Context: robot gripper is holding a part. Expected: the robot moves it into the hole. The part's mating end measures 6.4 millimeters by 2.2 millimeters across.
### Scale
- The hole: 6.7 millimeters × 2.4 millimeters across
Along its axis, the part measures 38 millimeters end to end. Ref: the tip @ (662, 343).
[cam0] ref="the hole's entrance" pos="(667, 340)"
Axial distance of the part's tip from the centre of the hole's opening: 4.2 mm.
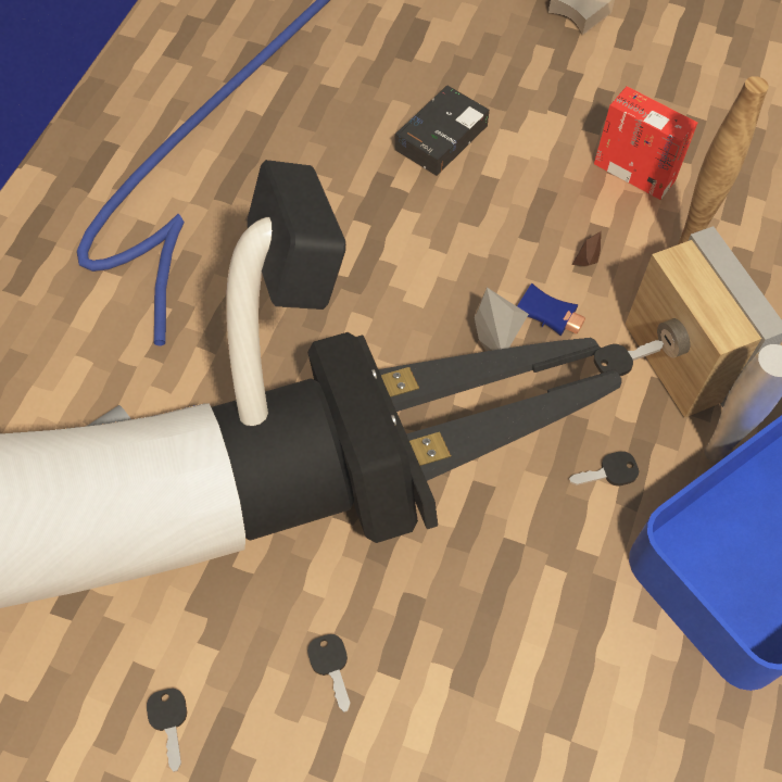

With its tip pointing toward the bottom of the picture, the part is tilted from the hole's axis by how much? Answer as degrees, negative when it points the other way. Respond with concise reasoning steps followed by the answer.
Tip at (662, 343)
30 mm back along its center line: (611, 361)
If it were straight, that would be at (612, 362)
The difference has a component of 1.2 px toward the top of the picture
At about 1.92 px/mm, that's 1.2 / 1.92 = 0.6 mm
Its back end leans asin(0.6 / 30) = 1° that way, so its tip points toward the bottom of the picture
So: +1

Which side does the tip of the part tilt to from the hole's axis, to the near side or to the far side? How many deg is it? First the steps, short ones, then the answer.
Tip at (662, 343)
30 mm back along its center line: (611, 361)
If it were straight, that would be at (612, 362)
The difference has a component of 0.2 px to the far side
At about 0.78 px/mm, that's 0.2 / 0.78 = 0.3 mm
Its back end leans asin(0.3 / 30) = 1° that way, so its tip points to the near side
So: Near side, 1°

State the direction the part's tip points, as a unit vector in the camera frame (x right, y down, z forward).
[0.93, -0.33, 0.19]

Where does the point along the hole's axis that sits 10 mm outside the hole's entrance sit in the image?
(651, 346)

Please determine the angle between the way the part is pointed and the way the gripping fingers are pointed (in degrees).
4°

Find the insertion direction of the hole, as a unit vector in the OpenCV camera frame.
[0.92, -0.34, 0.20]

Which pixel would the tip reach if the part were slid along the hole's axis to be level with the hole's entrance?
(669, 340)

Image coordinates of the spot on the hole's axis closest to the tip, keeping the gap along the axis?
(660, 342)

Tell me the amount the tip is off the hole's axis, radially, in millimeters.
1.4 mm
